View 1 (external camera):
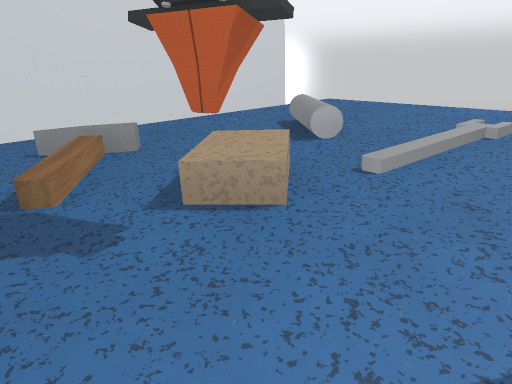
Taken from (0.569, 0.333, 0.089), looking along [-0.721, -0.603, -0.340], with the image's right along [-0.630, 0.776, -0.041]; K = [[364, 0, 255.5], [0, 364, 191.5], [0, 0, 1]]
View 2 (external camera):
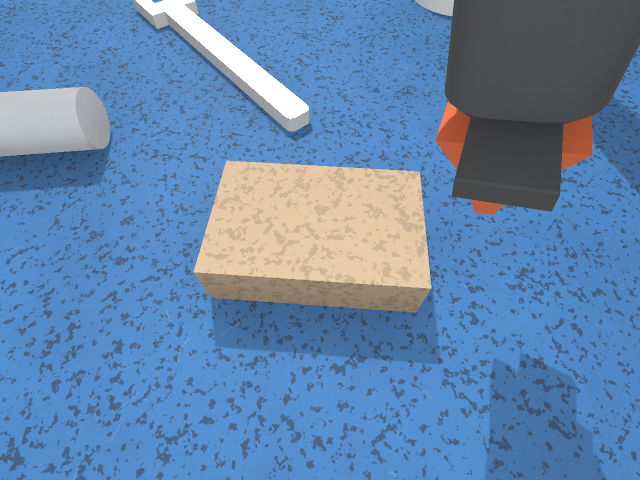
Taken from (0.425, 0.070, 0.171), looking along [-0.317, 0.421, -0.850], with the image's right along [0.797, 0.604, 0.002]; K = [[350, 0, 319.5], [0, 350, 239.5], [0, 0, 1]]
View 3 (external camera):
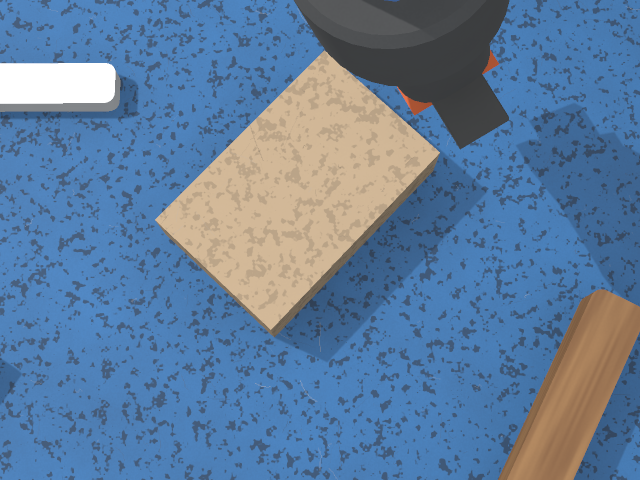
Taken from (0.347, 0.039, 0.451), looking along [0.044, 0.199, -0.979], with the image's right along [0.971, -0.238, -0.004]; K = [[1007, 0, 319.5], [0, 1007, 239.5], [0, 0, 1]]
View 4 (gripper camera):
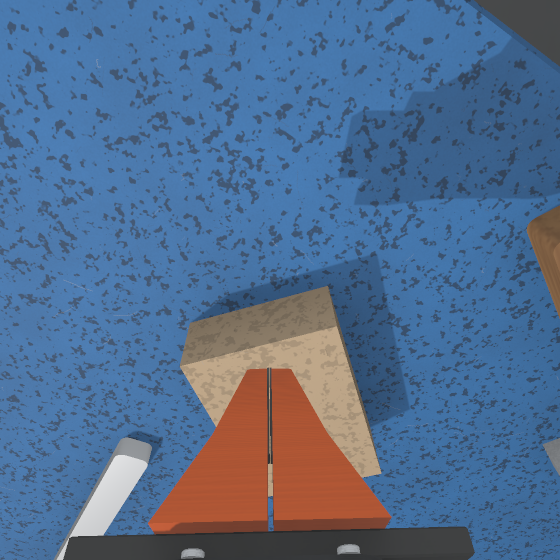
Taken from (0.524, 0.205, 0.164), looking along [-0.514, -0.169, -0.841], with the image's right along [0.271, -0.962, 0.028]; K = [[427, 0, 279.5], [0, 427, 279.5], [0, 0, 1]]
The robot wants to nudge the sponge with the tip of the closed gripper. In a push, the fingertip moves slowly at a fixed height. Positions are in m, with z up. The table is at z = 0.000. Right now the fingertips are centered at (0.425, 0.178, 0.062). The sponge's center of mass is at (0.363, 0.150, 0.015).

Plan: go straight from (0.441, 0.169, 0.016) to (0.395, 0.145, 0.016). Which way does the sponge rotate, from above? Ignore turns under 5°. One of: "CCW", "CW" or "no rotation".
CW
